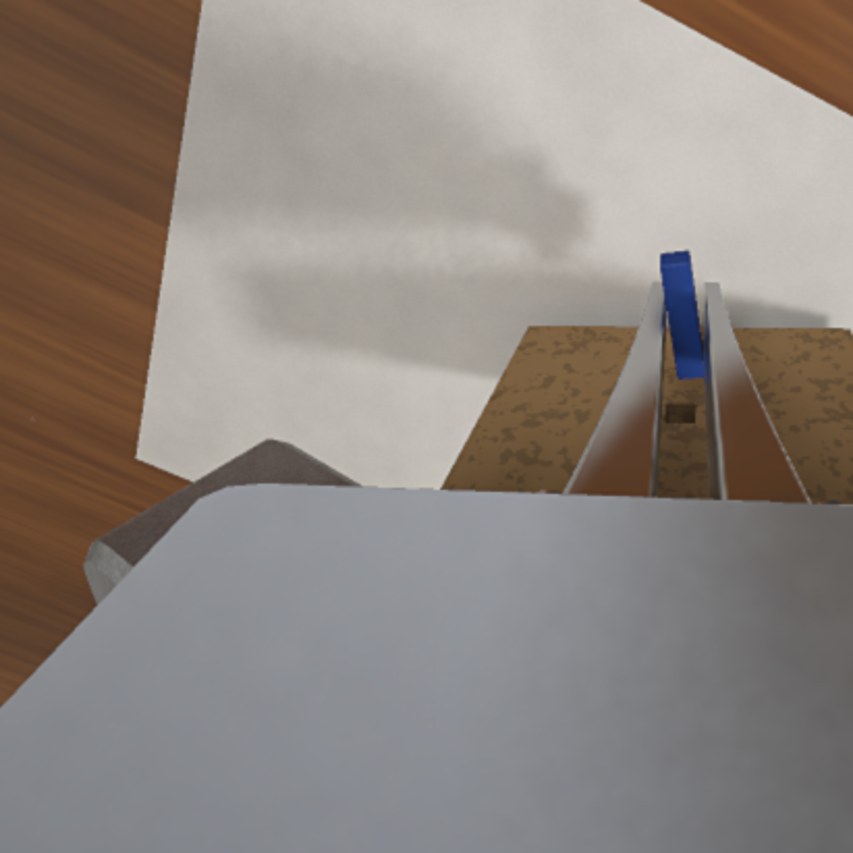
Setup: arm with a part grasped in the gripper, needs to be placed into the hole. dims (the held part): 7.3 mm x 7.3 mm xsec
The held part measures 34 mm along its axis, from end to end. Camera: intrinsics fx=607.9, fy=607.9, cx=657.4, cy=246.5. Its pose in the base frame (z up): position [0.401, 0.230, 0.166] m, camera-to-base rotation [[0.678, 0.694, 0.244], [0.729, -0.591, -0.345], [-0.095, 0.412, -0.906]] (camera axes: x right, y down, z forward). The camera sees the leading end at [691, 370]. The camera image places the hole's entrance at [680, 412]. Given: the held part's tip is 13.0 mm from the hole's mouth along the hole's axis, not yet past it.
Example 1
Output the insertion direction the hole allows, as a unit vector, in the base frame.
[0.76, -0.64, 0.00]
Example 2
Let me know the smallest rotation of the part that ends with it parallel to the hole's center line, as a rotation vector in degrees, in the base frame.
[-1, -2, -5]
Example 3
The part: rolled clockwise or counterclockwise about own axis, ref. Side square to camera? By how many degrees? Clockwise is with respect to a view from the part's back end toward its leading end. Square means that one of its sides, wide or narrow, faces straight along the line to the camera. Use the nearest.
Unclear from this view: somewhere between 15 degrees clockwise and 13 degrees counterclockwise. I'd look again from closer, or from another side.
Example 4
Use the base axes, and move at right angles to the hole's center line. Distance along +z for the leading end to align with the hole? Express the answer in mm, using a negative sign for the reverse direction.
0.9
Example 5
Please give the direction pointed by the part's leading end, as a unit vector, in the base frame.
[0.82, -0.57, -0.04]
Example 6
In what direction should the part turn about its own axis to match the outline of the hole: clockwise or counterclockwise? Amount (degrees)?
Can't tell exactly from this view: probably between 15 degrees clockwise and 13 degrees counterclockwise. A closer look or another angle would help.
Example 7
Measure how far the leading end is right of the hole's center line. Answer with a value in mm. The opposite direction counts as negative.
3.5
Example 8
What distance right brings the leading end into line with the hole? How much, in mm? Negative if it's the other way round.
-3.5
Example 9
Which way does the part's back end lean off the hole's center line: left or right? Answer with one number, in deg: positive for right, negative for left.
-5
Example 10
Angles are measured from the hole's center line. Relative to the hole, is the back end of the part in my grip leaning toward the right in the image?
No
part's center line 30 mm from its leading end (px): [676, 271]
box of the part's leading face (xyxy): [679, 362, 704, 379]
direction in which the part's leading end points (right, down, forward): [0.14, 0.89, 0.43]
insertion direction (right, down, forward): [0.05, 0.91, 0.41]
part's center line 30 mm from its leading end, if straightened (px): [688, 268]
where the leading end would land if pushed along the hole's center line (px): [692, 410]
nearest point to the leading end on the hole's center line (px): [678, 372]
